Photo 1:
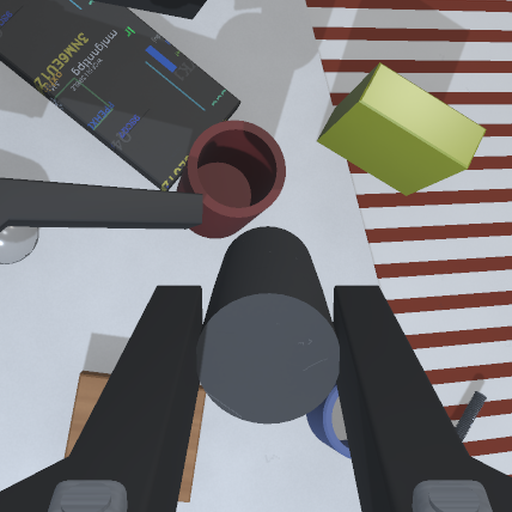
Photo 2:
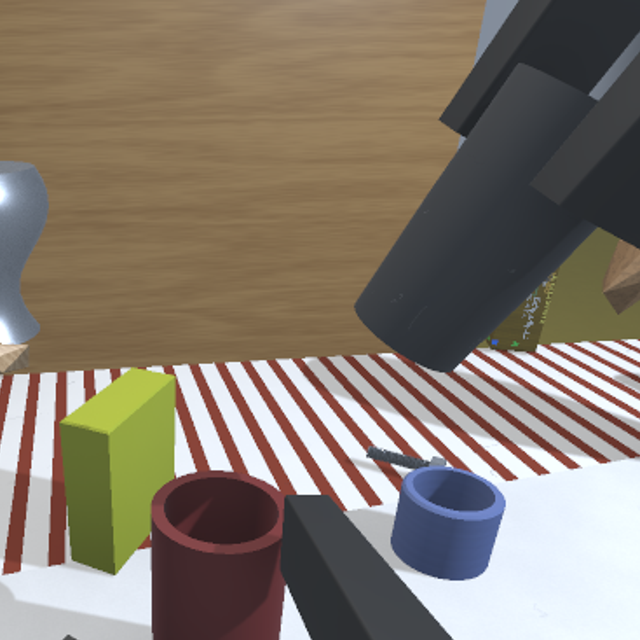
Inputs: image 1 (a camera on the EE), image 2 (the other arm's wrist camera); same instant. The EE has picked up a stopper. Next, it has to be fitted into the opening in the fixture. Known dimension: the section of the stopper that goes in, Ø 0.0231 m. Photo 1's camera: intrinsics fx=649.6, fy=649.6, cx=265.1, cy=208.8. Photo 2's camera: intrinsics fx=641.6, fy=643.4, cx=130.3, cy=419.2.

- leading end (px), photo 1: (267, 269)
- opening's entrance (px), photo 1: (237, 168)
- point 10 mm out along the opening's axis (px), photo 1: (243, 160)
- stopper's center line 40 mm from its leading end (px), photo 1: (268, 354)
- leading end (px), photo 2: (403, 334)
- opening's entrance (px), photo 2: (220, 508)
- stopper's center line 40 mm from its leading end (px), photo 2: (582, 119)
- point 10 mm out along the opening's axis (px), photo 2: (222, 466)
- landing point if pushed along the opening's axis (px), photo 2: (373, 500)
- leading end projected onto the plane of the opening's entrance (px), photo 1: (241, 278)

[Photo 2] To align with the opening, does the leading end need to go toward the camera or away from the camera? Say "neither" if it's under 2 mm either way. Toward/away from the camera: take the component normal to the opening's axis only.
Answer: toward

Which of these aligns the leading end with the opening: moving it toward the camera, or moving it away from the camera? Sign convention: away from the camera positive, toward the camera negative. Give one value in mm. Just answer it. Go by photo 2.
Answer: -10.6

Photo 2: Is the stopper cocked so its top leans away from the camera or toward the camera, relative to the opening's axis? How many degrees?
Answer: toward, 3 degrees

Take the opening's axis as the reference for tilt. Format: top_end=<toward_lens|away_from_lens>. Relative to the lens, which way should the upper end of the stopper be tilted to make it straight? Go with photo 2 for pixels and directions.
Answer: top_end=away_from_lens

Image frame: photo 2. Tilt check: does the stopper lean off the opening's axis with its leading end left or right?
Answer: left

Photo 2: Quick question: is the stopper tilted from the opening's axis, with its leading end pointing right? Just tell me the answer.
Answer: no

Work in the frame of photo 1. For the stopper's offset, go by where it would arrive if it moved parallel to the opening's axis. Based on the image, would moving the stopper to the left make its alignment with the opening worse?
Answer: No
